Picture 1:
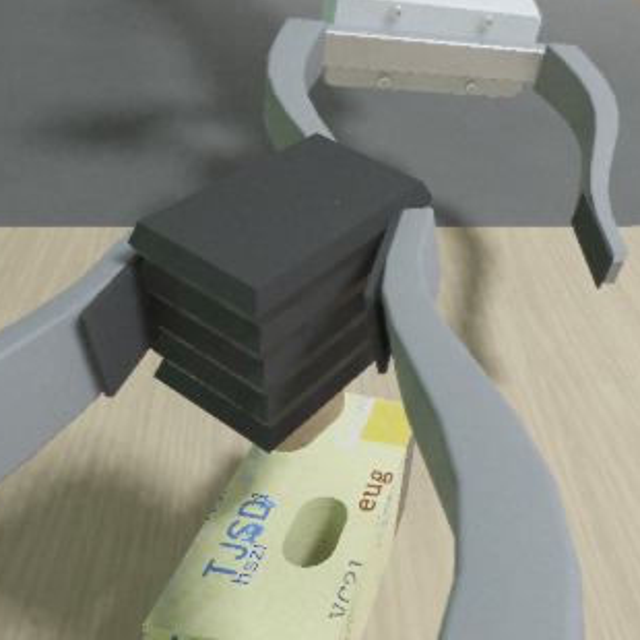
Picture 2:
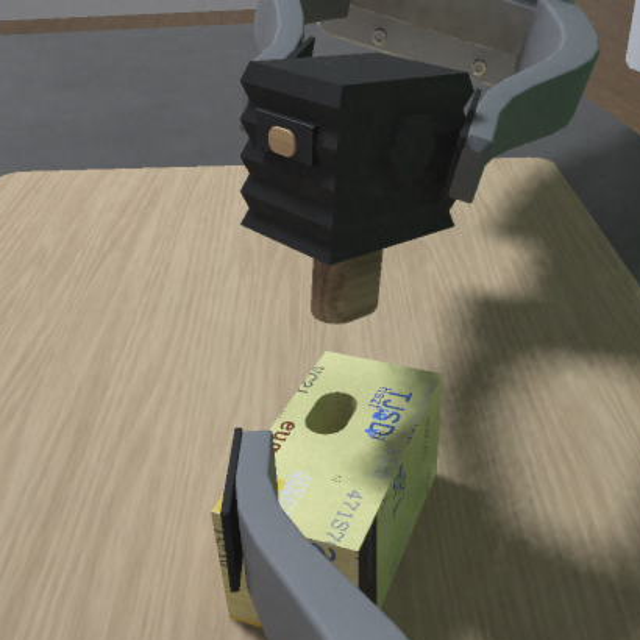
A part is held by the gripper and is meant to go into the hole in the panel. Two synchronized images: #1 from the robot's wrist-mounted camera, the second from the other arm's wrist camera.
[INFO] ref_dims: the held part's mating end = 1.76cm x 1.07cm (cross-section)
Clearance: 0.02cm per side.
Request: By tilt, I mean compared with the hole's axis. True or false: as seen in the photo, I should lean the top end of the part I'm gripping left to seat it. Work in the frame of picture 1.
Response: False
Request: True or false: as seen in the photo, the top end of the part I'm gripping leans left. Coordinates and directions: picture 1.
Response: True
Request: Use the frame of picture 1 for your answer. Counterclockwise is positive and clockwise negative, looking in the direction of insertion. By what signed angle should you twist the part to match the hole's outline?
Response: +24.2°
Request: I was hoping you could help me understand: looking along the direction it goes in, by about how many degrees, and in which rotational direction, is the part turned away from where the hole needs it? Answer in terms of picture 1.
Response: 24.2° clockwise
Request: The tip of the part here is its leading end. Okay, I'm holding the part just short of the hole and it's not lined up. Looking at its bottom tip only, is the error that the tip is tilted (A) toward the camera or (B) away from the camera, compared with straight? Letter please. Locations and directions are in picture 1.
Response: B
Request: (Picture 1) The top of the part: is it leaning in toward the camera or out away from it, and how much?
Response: In toward the camera, 5.6 degrees
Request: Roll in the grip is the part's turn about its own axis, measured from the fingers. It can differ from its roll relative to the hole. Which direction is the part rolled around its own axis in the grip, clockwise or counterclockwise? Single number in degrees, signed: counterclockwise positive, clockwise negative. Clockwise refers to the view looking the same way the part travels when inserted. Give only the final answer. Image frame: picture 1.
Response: -33.1
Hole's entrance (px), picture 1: (315, 530)
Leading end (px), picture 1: (304, 419)
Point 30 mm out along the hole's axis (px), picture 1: (325, 424)
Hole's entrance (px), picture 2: (331, 412)
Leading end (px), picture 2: (344, 310)
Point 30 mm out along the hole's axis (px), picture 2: (327, 311)
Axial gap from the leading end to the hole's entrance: 30.8 mm
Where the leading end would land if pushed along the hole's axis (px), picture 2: (347, 414)
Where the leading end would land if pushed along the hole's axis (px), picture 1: (296, 528)
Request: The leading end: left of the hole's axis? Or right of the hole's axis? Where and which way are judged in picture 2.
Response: Right
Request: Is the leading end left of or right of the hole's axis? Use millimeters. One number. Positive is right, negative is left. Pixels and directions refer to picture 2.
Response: +4.0
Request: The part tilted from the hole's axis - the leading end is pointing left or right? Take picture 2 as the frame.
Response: Left
